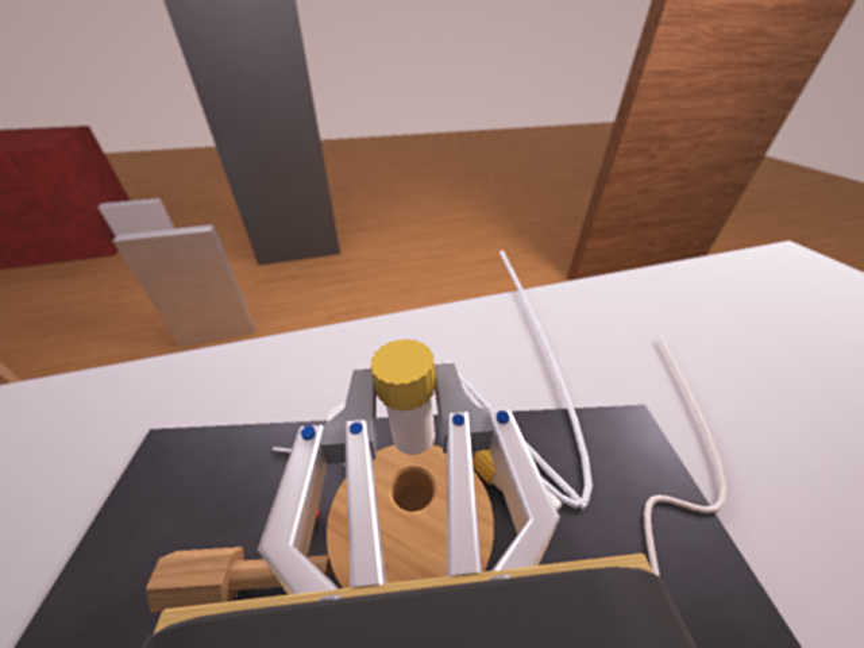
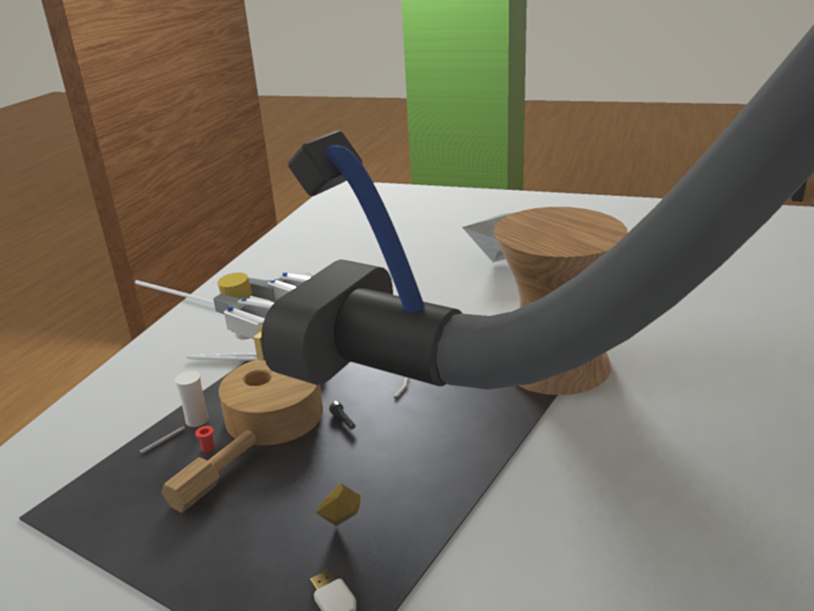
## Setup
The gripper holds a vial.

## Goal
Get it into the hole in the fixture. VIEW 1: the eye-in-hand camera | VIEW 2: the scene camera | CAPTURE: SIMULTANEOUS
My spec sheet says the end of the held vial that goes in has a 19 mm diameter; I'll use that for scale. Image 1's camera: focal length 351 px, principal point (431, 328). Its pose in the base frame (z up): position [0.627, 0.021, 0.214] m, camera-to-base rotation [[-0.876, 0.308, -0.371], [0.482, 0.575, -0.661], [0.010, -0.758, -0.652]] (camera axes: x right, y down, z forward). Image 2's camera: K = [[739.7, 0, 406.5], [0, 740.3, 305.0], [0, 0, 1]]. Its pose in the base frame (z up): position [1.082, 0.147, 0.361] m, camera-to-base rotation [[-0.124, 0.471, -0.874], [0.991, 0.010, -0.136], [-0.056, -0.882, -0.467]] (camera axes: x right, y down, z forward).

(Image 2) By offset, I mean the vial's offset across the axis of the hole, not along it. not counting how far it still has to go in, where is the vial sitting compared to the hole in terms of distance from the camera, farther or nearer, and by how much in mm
farther, 5.2 mm
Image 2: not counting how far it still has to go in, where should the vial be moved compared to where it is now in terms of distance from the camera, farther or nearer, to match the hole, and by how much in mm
nearer, 5.2 mm
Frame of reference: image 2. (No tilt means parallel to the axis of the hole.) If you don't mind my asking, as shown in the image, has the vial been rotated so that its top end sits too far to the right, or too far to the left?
Its top end sits 4° too far to the left.
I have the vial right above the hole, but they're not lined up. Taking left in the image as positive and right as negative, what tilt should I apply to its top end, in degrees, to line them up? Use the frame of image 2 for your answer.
-4°
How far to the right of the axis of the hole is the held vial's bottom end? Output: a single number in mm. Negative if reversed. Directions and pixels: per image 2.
-2.5
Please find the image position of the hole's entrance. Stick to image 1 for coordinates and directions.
(412, 488)
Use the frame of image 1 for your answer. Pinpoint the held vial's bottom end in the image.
(414, 437)
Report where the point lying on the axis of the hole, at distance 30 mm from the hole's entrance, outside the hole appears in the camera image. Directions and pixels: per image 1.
(411, 459)
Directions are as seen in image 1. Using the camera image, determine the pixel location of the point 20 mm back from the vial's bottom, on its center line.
(409, 410)
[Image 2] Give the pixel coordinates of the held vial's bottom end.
(246, 333)
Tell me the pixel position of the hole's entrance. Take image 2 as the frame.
(257, 377)
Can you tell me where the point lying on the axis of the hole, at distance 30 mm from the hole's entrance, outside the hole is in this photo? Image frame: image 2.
(252, 346)
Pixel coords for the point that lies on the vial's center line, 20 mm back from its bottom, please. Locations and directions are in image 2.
(241, 312)
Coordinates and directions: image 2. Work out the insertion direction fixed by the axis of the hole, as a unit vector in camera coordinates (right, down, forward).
[0.06, 0.88, 0.47]
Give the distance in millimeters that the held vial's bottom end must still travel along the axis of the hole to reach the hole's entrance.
39.3 mm
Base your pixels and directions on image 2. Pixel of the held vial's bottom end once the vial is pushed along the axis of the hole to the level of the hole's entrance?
(254, 374)
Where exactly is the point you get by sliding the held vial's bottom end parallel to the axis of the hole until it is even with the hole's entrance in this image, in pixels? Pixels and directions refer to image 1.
(415, 478)
